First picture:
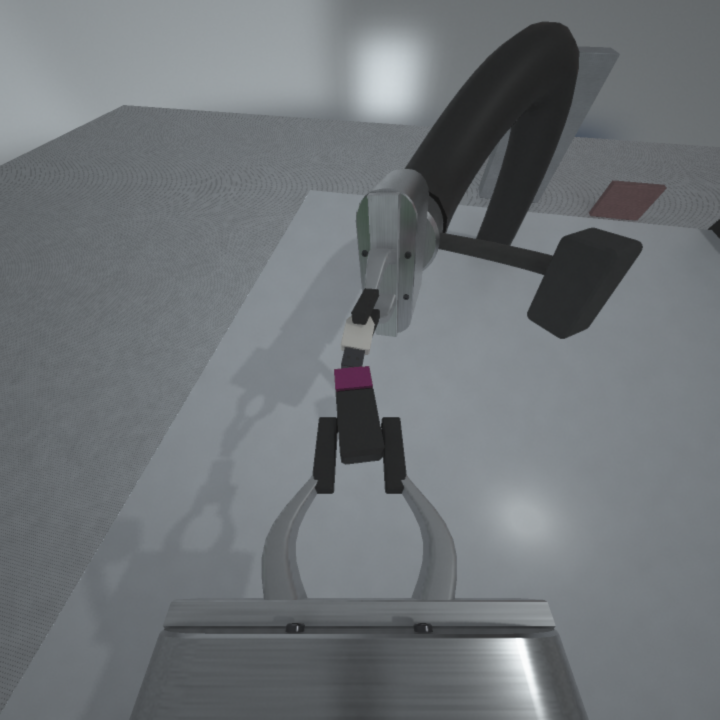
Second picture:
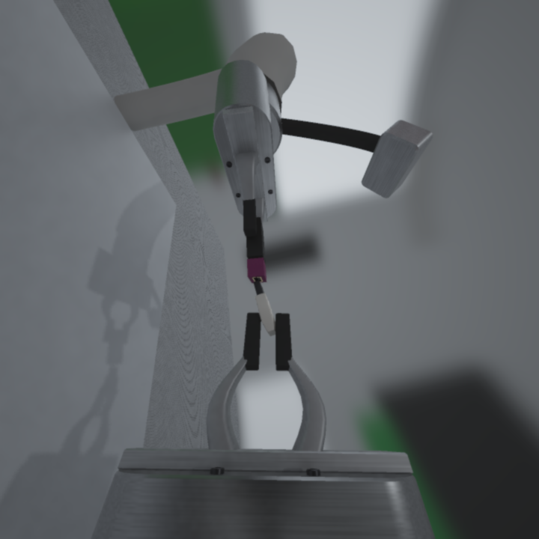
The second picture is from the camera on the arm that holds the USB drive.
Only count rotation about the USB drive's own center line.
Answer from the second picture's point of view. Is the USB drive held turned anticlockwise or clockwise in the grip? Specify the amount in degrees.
Anticlockwise, 11.2 degrees
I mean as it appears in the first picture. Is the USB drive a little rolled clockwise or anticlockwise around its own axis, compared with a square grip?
Clockwise
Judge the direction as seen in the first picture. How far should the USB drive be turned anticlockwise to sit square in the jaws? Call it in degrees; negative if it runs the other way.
11.2
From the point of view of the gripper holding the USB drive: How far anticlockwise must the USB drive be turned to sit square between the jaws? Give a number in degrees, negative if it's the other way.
-11.2
